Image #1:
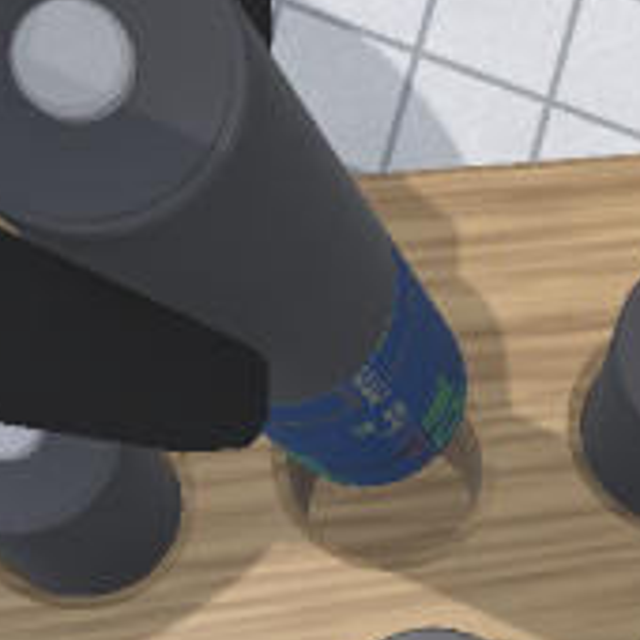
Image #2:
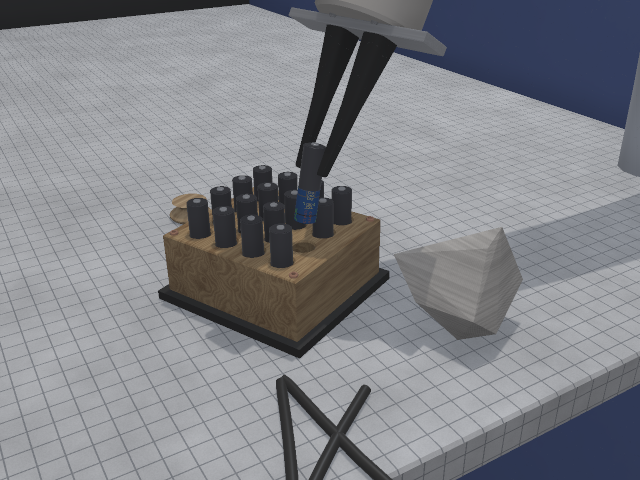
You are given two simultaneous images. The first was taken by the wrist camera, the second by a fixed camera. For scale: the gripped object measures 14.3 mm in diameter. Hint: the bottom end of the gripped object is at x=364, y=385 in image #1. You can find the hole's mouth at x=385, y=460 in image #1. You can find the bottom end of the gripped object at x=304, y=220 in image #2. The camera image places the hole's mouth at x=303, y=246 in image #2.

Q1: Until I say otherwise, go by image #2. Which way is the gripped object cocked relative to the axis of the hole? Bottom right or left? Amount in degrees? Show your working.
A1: Bottom at x=304, y=220
50 mm back along its center line: x=315, y=145
If it were straight, that would be at x=303, y=147
The difference has a component of 11.9 px right
At about 1.61 px/mm, that's 11.9 / 1.61 = 7.4 mm
Its upper end leans asin(7.4 / 50) = 9° that way, so its bottom points left
Answer: 9 degrees left
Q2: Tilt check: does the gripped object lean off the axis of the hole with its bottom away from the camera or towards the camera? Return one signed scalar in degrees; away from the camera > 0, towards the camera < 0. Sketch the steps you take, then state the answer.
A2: If it were straight, the gripped object would be seen about 63° from end-on
It's seen about 71° from end-on
Its upper end leans 71 - 63 = 8° away from the camera, so its bottom points towards the camera
Answer: -8
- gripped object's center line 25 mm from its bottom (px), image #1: x=256, y=264
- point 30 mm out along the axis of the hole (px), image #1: x=372, y=360
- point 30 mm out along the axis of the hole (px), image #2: x=302, y=205
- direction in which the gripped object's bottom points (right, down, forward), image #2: [-0.14, 0.93, 0.34]
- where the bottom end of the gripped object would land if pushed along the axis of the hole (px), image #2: x=305, y=246
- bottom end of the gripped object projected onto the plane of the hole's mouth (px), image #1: x=373, y=446
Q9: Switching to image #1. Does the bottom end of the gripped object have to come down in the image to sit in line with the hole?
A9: yes
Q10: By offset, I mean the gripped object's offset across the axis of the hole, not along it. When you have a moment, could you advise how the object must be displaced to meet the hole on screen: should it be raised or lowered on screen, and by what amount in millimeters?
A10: Lowered, 1.1 mm
